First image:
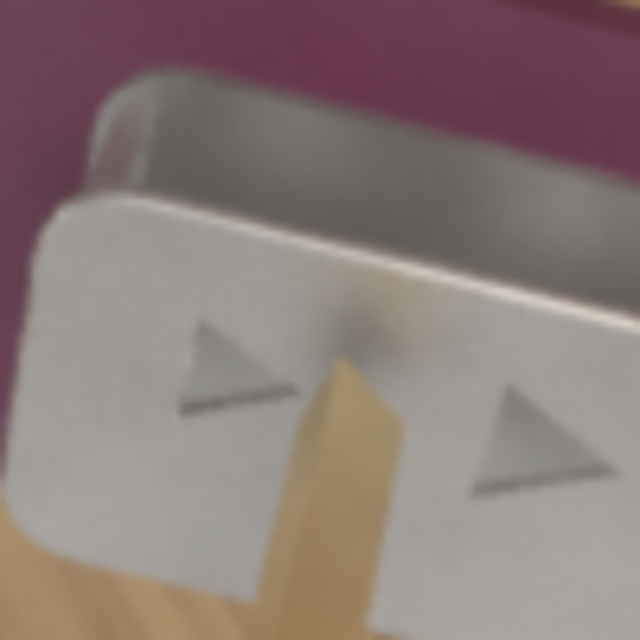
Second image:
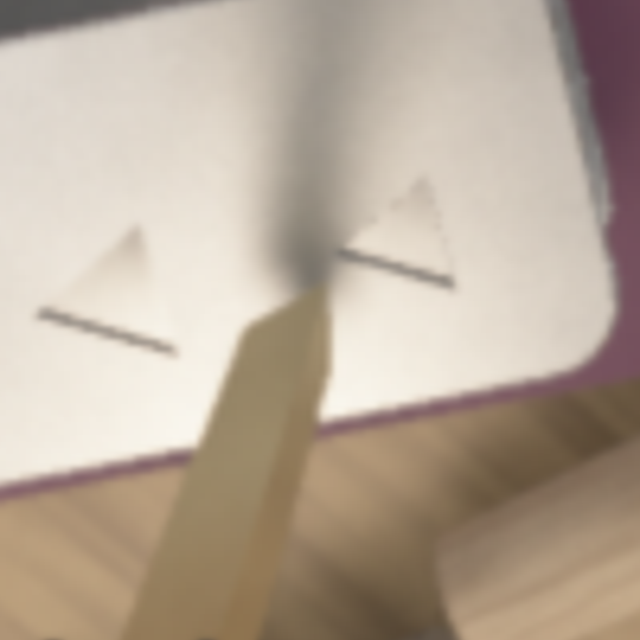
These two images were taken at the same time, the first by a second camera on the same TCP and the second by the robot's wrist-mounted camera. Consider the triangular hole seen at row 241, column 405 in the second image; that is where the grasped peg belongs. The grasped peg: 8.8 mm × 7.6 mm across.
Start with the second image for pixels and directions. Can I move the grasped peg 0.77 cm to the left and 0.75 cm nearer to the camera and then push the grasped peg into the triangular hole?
No. That move goes the wrong way. Swing the grasped peg's back end 3° to the right and 5° further from the camera, pivoting on its tip. Turn it 13° anticlockwise, as seen from its back end. Move the grasped peg 0.77 cm to the right and 0.75 cm nearer to the camera. Then slide it straight in.
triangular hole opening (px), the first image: (227, 378)
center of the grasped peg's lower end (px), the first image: (347, 399)
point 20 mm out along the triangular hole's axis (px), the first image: (170, 555)
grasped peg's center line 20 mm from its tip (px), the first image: (302, 605)
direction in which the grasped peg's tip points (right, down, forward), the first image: [0.08, -0.61, 0.79]
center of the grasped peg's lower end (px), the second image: (301, 327)
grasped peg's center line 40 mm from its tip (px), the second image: (213, 597)
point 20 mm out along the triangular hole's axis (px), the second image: (390, 371)
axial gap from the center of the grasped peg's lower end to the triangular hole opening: 0.36 cm
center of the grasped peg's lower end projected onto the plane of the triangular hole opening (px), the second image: (306, 305)
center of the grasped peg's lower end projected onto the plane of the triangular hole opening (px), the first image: (354, 370)
